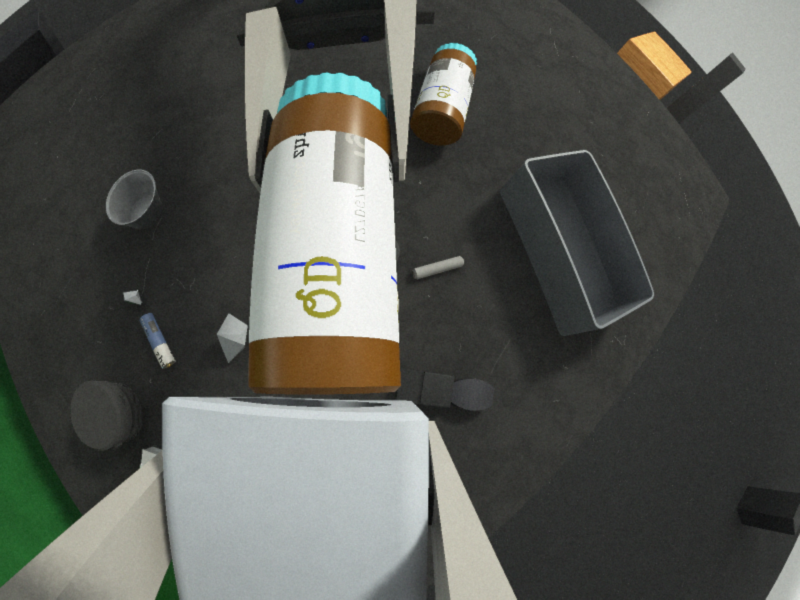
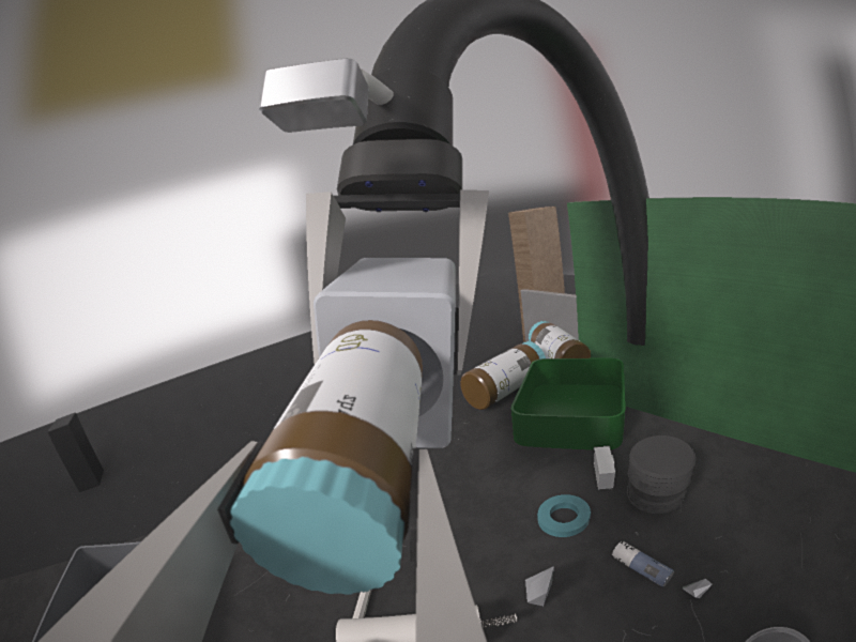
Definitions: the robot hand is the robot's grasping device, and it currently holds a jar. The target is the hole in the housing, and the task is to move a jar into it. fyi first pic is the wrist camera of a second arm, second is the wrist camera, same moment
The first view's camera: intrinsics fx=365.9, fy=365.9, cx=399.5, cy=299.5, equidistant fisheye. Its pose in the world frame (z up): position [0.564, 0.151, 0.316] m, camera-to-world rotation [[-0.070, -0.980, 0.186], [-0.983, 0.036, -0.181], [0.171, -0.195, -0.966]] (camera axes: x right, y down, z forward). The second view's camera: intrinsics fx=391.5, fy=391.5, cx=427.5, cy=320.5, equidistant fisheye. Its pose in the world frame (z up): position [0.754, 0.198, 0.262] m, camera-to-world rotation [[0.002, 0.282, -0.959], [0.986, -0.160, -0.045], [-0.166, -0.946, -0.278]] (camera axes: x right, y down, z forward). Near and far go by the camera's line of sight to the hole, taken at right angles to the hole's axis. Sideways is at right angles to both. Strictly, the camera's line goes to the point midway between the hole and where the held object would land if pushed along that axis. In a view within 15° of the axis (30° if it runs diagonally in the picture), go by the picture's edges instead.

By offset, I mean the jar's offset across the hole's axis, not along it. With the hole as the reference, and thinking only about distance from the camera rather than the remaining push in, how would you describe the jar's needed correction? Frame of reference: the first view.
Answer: Further from the camera
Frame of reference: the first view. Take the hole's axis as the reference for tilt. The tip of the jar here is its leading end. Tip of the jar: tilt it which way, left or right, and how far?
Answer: 2° to the left
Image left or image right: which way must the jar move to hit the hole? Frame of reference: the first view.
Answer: Image left
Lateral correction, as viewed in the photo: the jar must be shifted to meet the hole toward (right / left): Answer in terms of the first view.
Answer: Left
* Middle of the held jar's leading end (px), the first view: (324, 393)
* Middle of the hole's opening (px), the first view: (310, 402)
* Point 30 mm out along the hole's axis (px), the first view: (313, 325)
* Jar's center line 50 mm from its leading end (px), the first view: (324, 258)
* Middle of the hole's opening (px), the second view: (388, 377)
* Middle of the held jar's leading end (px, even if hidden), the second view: (373, 365)
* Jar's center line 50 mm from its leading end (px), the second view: (356, 414)
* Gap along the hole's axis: 4 mm
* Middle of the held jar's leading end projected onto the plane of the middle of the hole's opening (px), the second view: (375, 362)
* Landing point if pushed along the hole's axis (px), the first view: (324, 404)
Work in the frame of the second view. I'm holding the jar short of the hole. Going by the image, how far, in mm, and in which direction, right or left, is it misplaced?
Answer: 10 mm, left
